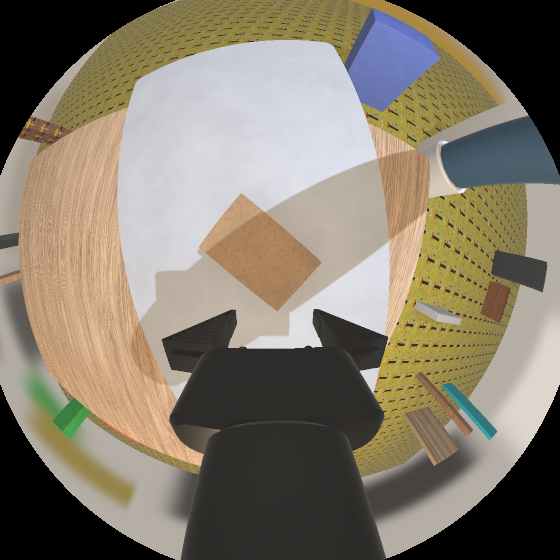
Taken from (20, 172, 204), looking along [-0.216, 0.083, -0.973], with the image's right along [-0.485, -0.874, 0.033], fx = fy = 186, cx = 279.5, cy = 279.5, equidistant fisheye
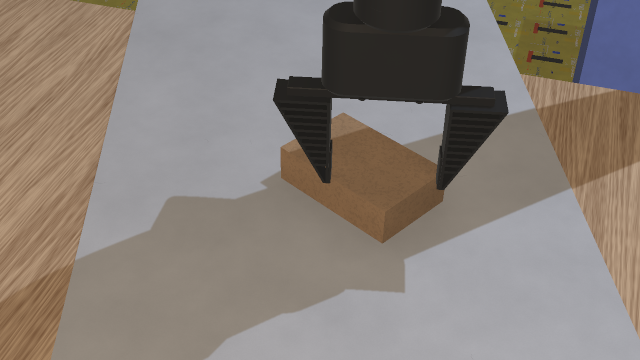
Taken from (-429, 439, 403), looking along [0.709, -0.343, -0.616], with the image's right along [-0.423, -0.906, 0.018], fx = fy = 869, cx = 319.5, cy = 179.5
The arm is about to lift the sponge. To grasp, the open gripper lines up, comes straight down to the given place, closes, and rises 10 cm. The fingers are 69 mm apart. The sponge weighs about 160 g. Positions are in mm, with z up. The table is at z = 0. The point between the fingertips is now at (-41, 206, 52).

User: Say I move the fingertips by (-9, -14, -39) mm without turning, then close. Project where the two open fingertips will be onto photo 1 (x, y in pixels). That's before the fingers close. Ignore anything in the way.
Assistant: (258, 303) and (320, 302)

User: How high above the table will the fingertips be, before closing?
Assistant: 14 mm

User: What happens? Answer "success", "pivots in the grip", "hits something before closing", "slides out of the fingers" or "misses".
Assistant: slides out of the fingers
